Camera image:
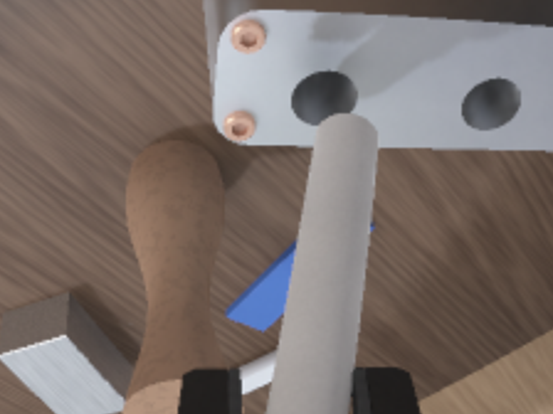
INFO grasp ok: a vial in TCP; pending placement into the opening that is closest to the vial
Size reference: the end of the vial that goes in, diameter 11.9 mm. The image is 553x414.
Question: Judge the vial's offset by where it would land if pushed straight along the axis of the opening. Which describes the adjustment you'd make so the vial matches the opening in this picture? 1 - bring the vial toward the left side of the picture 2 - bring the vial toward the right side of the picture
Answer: 1
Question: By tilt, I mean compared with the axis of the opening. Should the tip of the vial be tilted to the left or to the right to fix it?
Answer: The tip should be tilted to the left.
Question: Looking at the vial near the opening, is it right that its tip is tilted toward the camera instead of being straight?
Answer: Yes
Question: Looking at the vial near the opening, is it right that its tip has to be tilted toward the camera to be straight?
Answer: No
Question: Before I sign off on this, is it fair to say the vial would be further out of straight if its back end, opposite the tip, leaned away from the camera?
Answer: Yes
